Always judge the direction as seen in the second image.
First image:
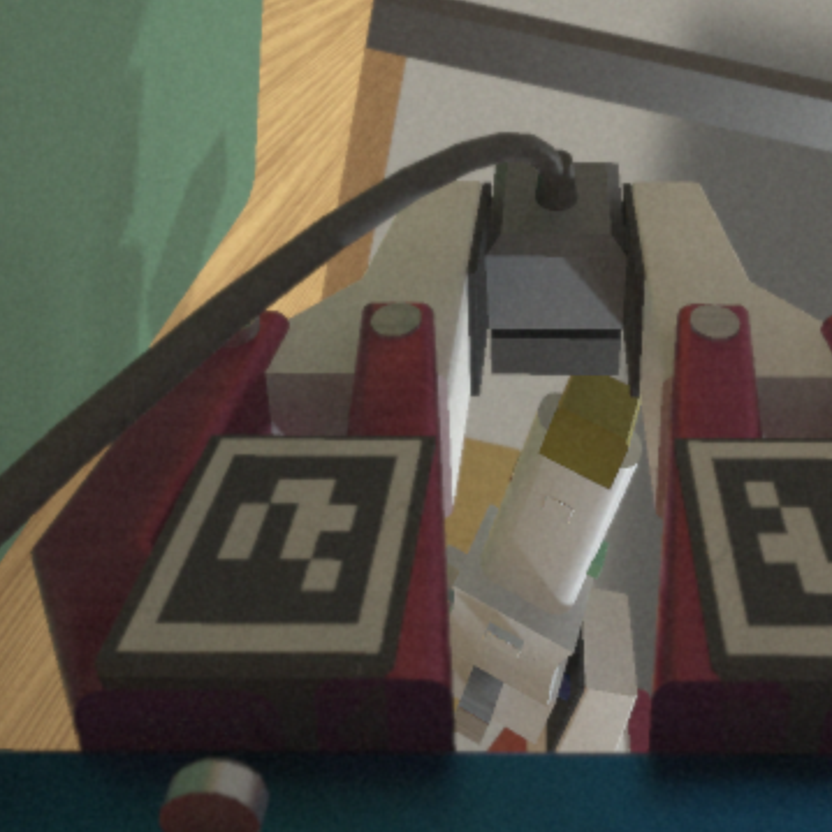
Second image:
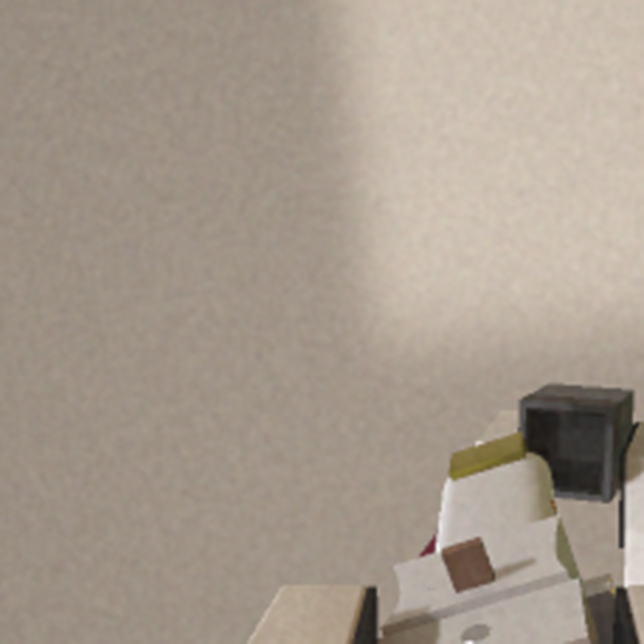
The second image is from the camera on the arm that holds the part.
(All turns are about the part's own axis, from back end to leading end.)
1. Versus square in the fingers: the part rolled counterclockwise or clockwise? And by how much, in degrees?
counterclockwise, 18.8 deg

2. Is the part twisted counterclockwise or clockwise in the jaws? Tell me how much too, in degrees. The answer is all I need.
counterclockwise, 18.8 deg
